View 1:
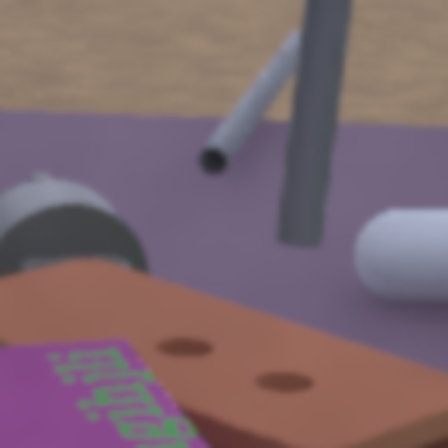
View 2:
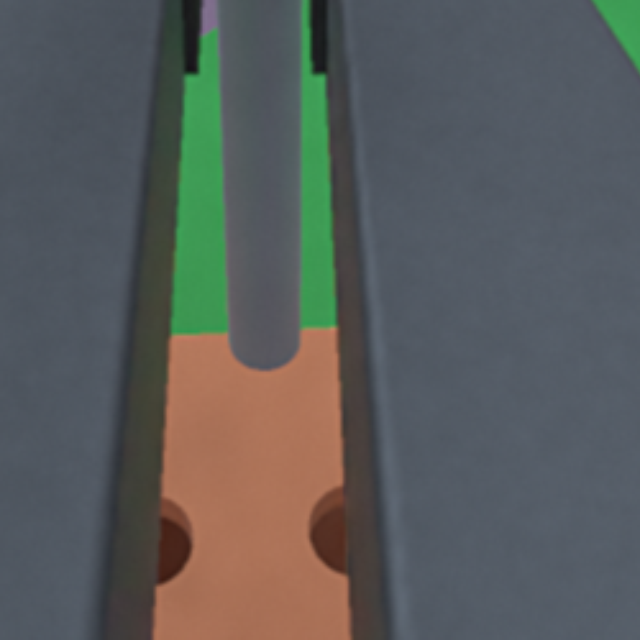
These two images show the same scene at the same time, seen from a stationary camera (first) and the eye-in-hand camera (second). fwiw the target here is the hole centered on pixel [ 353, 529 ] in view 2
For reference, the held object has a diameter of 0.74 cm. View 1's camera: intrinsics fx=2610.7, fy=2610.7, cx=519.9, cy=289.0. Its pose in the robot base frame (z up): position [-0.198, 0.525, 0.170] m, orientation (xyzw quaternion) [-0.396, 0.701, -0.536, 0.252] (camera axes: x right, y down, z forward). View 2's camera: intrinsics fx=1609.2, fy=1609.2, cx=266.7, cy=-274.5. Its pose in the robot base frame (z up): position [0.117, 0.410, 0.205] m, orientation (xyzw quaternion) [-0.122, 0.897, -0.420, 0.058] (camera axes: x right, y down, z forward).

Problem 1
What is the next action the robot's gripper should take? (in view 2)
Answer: Swing the held object's top 7 degrees nearer to the camera, pivoting on its tip. Move the held object 9.6 mm to the right and 10.5 mm nearer to the camera. Then push it straight in.
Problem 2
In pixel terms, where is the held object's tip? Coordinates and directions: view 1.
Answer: (298, 242)
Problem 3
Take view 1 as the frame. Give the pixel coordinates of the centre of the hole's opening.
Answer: (284, 381)
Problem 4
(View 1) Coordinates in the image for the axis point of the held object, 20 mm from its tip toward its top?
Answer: (314, 116)
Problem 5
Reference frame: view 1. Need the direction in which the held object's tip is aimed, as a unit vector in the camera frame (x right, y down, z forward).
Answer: [-0.14, 0.97, 0.21]
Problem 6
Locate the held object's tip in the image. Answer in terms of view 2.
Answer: (264, 338)
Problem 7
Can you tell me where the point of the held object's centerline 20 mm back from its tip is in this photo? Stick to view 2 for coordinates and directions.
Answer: (262, 205)
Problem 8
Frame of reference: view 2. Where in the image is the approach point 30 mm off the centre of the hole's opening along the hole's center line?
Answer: (363, 382)
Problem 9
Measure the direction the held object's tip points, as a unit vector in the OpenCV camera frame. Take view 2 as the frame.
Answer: [0.01, 0.84, 0.55]
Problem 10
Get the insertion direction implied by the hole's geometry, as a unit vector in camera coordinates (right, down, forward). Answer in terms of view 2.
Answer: [0.00, 0.77, 0.64]
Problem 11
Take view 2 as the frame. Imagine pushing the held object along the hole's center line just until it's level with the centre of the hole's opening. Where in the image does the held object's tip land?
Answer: (265, 426)
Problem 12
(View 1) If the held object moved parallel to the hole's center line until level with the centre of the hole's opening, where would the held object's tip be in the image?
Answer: (292, 351)
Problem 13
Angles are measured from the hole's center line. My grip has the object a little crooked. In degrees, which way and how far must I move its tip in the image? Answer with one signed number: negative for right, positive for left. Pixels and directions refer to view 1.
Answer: -4°
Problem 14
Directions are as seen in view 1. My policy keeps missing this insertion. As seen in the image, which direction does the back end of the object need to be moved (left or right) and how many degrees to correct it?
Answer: Left, 4 degrees
